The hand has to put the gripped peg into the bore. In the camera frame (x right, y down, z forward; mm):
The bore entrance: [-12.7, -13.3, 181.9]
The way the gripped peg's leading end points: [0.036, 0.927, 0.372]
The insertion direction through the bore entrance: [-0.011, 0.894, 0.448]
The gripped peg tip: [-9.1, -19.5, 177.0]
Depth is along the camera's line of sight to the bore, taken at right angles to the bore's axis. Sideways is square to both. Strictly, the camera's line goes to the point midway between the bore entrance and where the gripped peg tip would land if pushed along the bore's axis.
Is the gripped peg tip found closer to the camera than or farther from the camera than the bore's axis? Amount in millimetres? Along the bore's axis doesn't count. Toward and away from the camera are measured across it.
Closer, 2 mm
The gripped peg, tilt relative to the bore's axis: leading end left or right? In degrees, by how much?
Right, 2°
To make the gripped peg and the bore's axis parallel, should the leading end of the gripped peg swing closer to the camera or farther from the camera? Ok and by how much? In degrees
Farther, 5°
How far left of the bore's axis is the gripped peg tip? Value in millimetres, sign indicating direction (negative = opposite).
-3
